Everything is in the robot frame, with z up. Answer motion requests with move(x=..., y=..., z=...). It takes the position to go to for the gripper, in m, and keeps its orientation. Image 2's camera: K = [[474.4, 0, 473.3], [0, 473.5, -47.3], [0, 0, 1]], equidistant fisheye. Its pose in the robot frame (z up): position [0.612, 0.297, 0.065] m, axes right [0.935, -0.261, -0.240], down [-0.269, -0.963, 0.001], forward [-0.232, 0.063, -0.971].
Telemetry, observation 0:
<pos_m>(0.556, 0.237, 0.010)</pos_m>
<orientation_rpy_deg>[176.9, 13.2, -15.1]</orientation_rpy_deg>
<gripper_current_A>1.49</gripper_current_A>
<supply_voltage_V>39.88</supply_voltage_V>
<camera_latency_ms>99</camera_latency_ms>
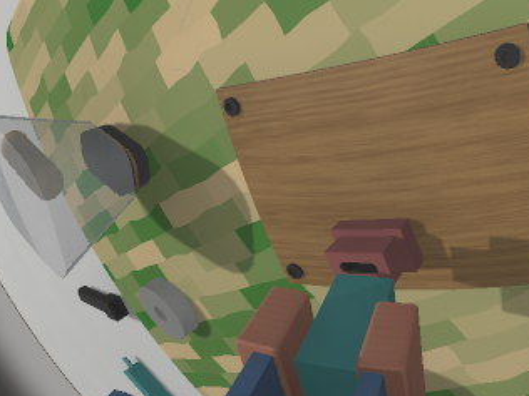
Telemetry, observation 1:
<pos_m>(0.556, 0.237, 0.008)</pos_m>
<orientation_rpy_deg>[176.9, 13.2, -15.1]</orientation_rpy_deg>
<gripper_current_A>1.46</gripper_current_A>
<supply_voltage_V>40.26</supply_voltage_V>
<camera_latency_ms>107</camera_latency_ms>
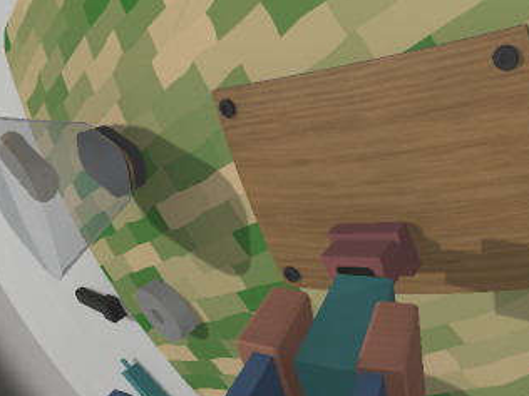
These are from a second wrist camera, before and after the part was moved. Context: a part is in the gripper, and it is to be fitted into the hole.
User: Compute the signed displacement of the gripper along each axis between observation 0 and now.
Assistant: (0.000, 0.000, -0.002)

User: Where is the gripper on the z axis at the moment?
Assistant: 0.008 m

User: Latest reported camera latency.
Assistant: 107 ms
